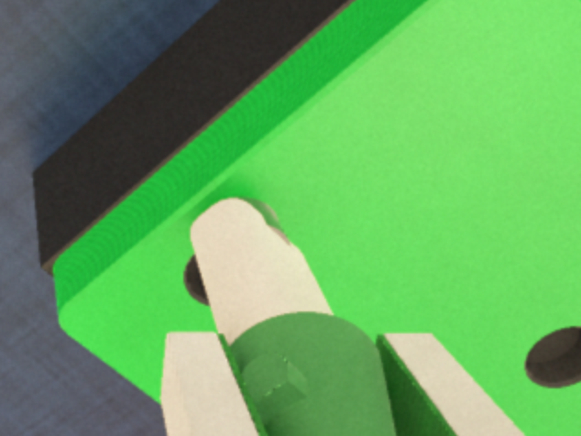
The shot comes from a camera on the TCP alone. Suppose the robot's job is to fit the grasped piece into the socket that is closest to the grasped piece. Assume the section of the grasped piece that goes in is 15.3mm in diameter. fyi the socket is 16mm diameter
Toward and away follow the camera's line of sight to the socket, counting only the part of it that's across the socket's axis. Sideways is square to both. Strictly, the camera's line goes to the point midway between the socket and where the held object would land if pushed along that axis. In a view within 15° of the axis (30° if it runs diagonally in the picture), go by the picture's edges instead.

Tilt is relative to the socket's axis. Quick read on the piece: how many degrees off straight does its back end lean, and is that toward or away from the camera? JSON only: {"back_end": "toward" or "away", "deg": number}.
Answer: {"back_end": "toward", "deg": 3}
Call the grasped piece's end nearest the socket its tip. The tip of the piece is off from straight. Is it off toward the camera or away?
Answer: away
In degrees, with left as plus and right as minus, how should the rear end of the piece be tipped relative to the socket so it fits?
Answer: -3°
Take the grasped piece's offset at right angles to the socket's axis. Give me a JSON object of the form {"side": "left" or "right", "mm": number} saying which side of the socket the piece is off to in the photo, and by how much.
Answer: {"side": "right", "mm": 6.4}
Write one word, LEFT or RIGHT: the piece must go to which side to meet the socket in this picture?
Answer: LEFT
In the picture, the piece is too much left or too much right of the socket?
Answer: Too much right
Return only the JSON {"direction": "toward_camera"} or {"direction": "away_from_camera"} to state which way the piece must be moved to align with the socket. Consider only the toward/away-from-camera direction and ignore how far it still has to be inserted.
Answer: {"direction": "away_from_camera"}
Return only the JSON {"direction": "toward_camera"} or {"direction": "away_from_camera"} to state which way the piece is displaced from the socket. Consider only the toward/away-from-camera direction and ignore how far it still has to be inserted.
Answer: {"direction": "toward_camera"}
